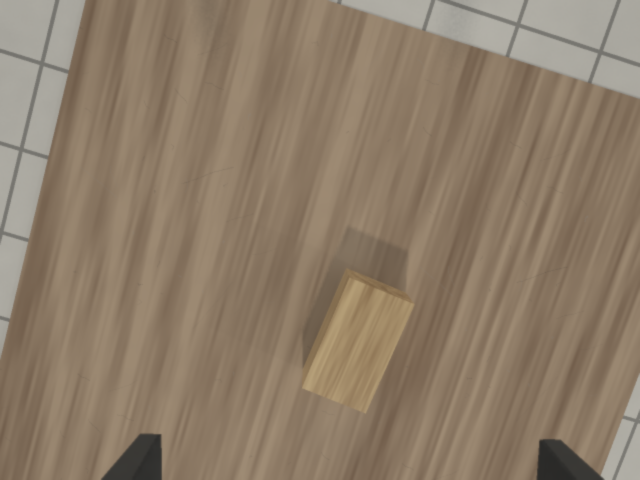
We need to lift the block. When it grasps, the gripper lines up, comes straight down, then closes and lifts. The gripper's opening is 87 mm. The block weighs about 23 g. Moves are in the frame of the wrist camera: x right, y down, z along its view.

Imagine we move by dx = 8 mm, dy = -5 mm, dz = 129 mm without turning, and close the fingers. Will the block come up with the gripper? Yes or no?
Yes

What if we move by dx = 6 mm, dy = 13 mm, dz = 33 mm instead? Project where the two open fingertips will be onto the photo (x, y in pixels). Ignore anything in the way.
(214, 461) and (512, 465)

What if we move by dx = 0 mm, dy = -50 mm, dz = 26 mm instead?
(188, 247) and (500, 253)

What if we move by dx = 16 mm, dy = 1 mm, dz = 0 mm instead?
(232, 469) and (607, 474)

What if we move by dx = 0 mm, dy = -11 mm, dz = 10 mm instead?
(173, 402) and (521, 407)
